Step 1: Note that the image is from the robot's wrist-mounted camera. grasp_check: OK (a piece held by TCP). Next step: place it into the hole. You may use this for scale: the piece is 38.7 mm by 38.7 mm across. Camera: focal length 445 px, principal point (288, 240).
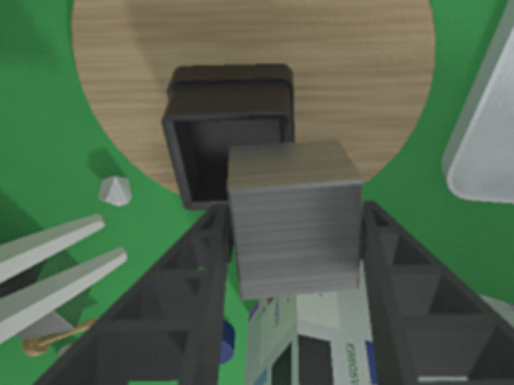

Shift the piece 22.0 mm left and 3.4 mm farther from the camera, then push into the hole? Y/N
No. Swing the piece's back end 3.8° left and 16.9° farther from the camera, pivoting on its leading end. Then make that move, and push it straight in.
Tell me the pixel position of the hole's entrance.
(231, 167)
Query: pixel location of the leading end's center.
(286, 192)
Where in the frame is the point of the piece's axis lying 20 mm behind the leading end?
(291, 215)
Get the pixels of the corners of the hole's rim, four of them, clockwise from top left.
(171, 124), (279, 122), (282, 203), (191, 204)
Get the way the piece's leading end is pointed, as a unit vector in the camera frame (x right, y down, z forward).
[-0.10, -0.50, 0.86]
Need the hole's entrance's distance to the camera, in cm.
18.5 cm
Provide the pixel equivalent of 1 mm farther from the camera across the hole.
2.0
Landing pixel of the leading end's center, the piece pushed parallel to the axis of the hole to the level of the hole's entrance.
(286, 164)
